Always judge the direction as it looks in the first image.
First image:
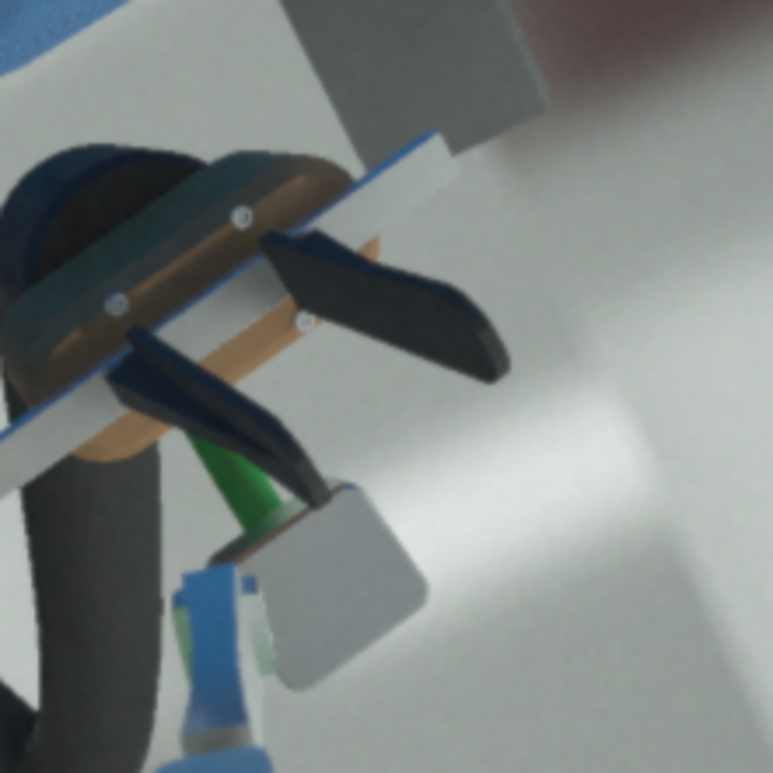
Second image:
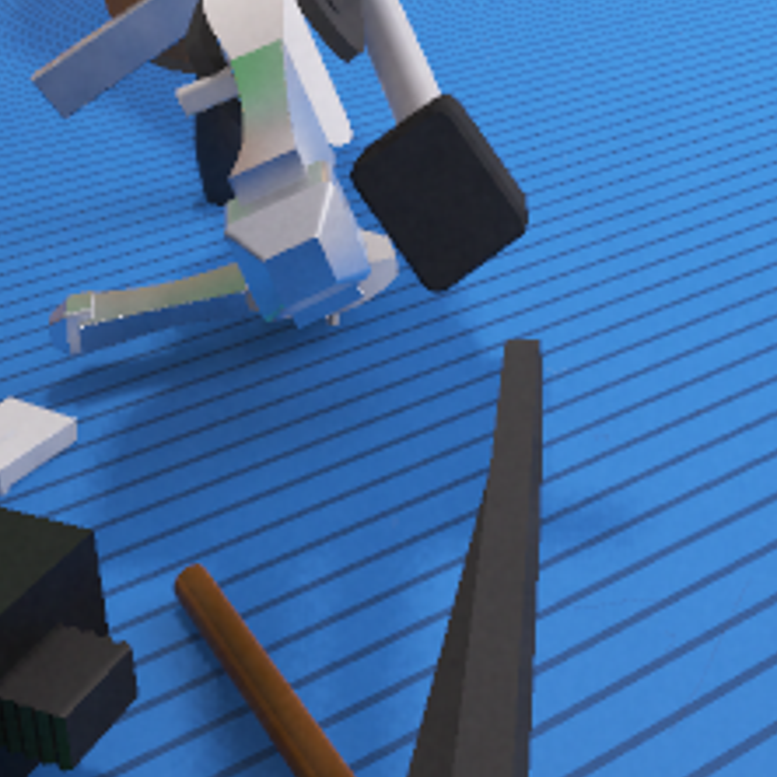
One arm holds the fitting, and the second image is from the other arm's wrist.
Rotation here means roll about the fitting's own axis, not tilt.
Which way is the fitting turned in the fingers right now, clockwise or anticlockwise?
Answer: Anticlockwise
